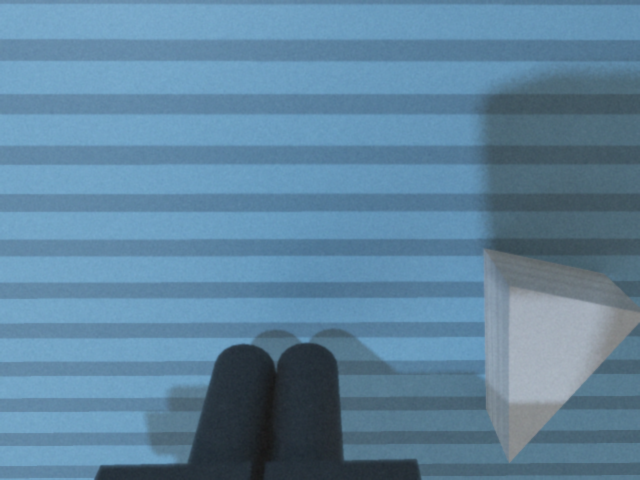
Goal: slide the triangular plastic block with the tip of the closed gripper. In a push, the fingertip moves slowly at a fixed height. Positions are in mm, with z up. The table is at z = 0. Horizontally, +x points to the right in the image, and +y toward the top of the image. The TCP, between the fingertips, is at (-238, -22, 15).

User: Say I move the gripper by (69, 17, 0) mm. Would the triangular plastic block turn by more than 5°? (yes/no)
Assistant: yes

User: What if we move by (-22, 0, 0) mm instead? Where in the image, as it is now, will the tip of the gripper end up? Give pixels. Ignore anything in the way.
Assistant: (177, 373)
